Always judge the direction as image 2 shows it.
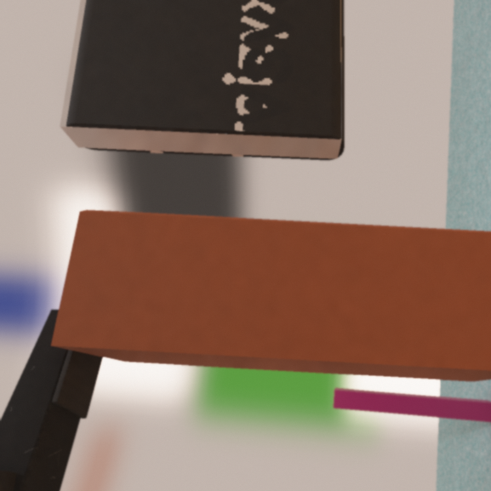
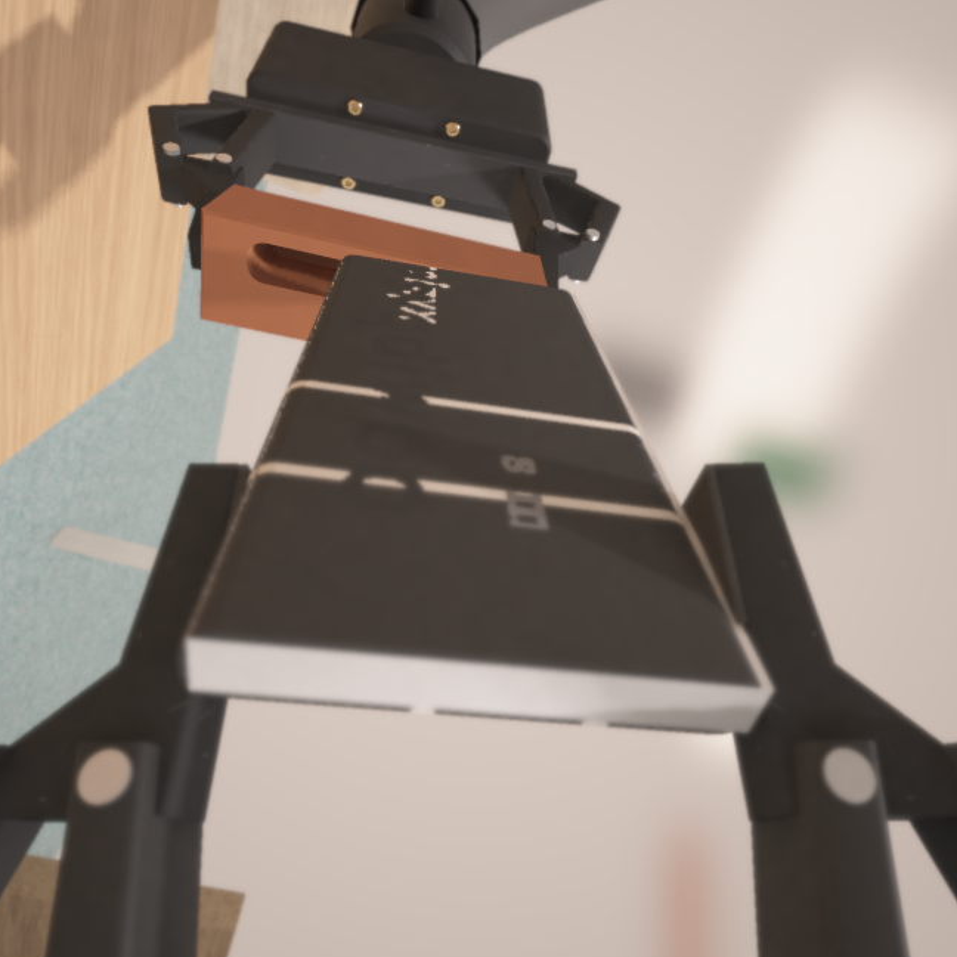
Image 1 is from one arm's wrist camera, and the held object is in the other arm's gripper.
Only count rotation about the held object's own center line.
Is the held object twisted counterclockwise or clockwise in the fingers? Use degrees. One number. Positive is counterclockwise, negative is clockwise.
-10
